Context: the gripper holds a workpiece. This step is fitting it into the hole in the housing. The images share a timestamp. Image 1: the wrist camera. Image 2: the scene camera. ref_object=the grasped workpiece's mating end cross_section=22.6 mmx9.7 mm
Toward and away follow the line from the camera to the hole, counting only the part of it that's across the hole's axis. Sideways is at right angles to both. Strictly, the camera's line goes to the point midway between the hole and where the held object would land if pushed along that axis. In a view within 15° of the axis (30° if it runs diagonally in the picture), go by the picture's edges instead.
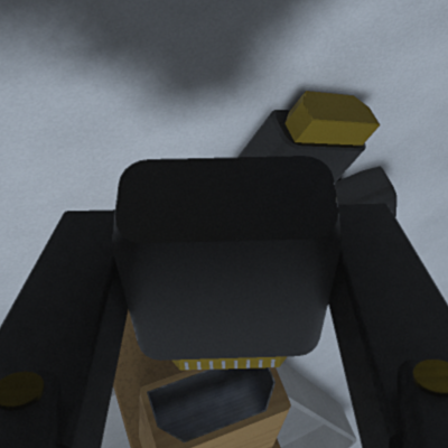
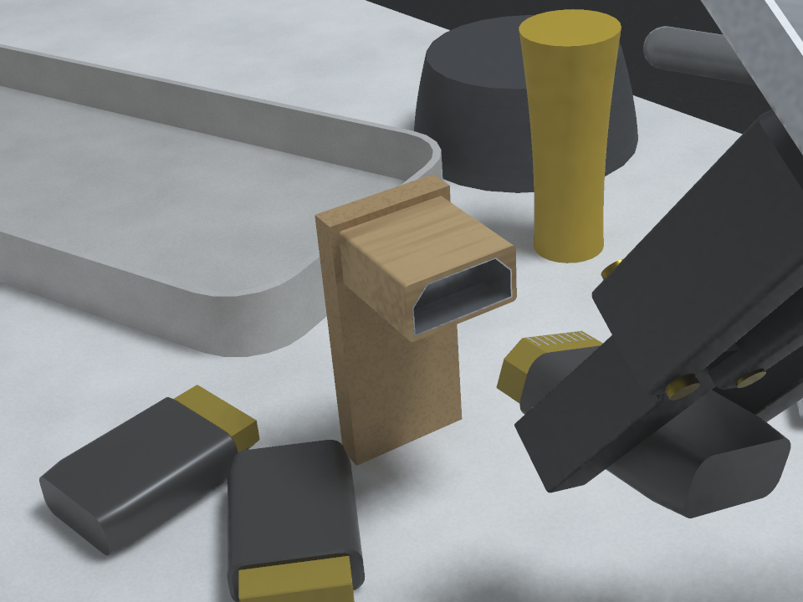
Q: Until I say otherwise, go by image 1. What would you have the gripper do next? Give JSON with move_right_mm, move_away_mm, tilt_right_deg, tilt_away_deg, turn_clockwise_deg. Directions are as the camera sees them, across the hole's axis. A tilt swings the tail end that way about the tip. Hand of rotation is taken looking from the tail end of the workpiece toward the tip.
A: {"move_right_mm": 0.0, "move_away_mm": 0.0, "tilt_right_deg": 5, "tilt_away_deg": 3, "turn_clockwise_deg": -20}
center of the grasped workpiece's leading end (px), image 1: (229, 339)
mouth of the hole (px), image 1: (215, 397)
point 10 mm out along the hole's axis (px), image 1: (220, 378)
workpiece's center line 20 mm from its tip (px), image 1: (228, 287)
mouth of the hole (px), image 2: (463, 293)
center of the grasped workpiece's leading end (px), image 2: (545, 357)
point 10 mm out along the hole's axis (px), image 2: (491, 315)
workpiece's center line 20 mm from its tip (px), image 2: (624, 406)
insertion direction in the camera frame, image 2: [-0.52, -0.43, 0.74]
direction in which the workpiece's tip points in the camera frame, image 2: [-0.61, -0.40, 0.69]
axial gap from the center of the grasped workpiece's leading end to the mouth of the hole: 27.5 mm
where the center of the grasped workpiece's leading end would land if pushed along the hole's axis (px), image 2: (463, 293)
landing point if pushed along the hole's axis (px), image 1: (215, 397)
